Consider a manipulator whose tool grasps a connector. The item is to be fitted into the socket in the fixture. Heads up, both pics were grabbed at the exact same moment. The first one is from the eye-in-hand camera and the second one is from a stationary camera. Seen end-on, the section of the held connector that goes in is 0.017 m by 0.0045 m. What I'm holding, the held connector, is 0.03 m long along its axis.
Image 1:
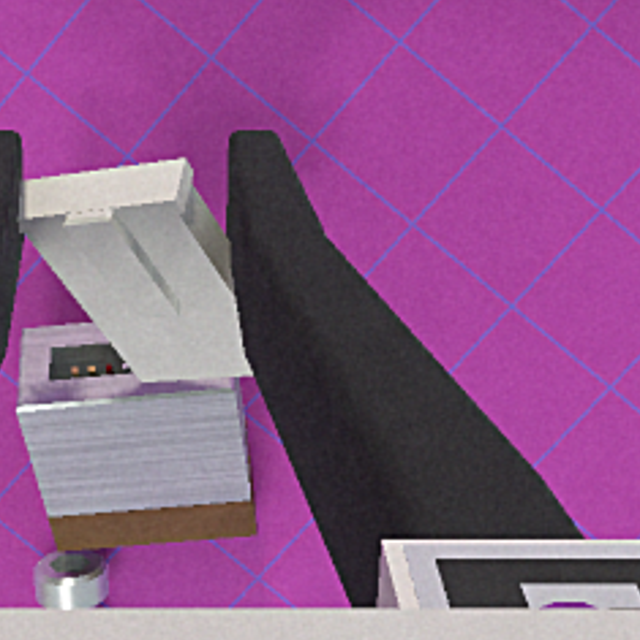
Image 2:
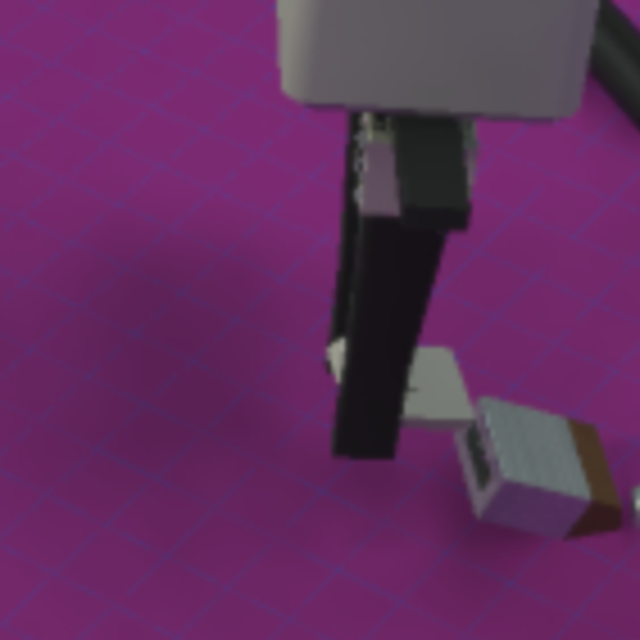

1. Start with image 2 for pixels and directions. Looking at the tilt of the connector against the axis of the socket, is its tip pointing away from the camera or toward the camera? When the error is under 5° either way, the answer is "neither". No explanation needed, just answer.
Away

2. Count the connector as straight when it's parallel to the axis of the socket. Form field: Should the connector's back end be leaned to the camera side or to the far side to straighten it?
The back end should be leaned 15° to the far side.
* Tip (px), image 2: (457, 389)
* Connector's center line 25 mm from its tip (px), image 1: (116, 221)

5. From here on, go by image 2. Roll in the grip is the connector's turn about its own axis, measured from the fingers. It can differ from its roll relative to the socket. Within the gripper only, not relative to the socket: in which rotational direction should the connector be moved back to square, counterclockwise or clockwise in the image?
Counterclockwise

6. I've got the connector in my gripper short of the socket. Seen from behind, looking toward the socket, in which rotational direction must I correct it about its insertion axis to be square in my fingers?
Counter-clockwise
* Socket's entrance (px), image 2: (478, 456)
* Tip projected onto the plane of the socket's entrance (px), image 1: (222, 398)
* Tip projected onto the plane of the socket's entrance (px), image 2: (484, 396)

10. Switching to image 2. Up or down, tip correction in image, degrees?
Down 9°
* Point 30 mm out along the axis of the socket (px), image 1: (82, 169)
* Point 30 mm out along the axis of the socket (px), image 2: (351, 424)

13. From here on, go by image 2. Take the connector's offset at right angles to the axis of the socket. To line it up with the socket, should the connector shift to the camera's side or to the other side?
the camera's side

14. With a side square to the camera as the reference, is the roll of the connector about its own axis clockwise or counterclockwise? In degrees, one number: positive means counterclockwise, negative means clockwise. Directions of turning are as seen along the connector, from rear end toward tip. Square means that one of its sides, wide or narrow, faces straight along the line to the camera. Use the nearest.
31
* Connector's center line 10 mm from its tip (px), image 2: (421, 387)

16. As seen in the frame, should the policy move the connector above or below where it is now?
Below

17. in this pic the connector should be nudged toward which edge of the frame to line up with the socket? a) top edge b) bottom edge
b
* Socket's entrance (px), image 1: (124, 357)

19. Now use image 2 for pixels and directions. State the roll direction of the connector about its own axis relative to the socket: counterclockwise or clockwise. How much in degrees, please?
Clockwise, 14°

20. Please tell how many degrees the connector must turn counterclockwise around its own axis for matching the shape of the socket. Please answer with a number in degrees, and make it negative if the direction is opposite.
14
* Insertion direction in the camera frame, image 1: [0.14, 0.75, 0.65]
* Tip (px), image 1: (216, 361)

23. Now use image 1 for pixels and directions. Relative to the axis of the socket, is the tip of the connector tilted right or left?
Right

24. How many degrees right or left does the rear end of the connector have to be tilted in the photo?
18° right.

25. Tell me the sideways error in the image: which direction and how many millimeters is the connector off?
Right, 10.0 mm
